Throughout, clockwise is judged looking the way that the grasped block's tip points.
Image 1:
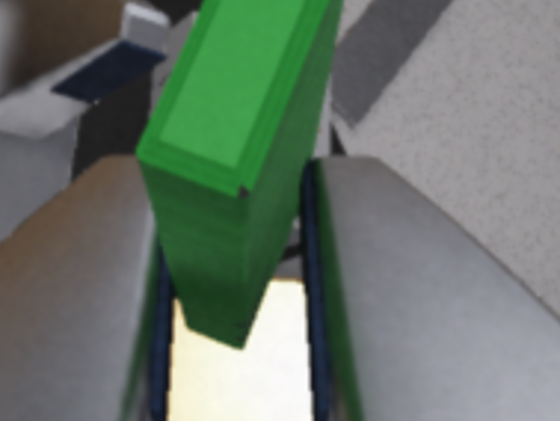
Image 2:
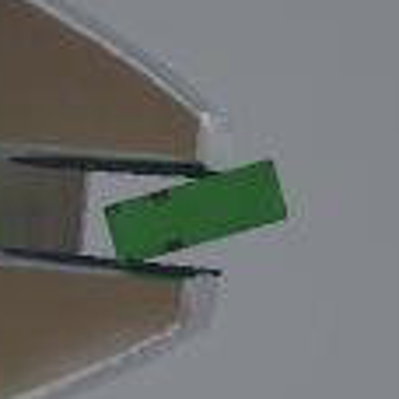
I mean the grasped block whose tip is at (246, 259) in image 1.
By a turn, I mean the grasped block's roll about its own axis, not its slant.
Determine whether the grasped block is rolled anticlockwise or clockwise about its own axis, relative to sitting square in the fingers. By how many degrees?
22° clockwise
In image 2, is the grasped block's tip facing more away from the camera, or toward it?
toward
